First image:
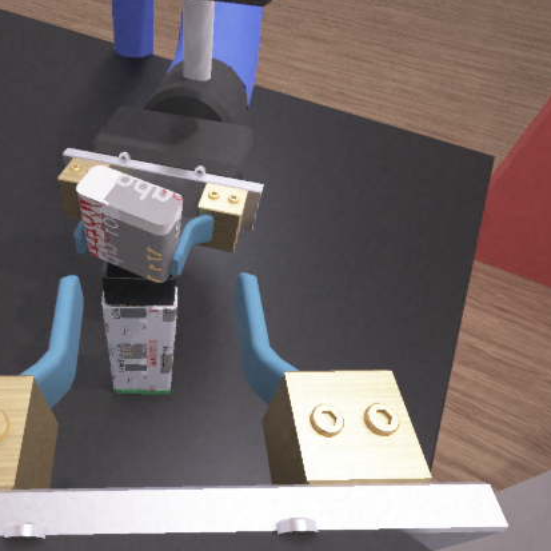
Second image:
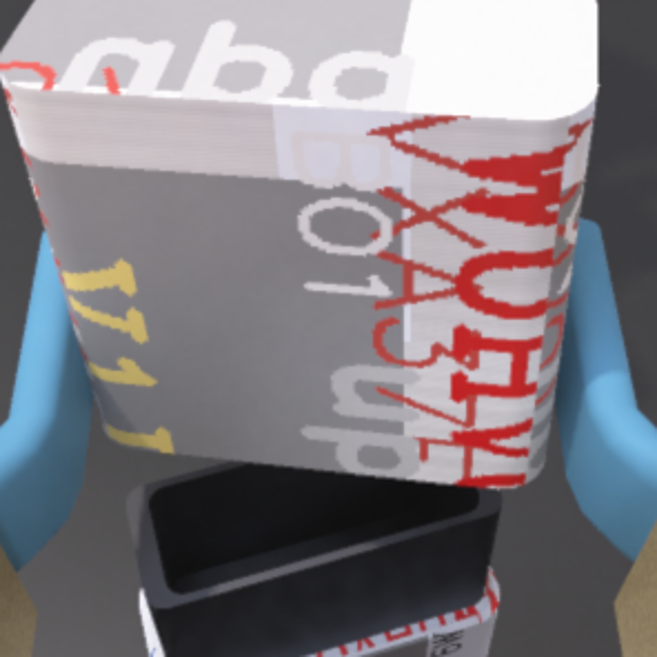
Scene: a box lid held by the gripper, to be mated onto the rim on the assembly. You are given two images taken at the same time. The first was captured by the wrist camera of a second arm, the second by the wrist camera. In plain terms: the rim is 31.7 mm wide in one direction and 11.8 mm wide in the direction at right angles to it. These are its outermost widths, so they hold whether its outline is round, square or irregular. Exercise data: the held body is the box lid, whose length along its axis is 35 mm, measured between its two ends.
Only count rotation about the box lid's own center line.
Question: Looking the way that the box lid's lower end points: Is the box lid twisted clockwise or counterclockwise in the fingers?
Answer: clockwise
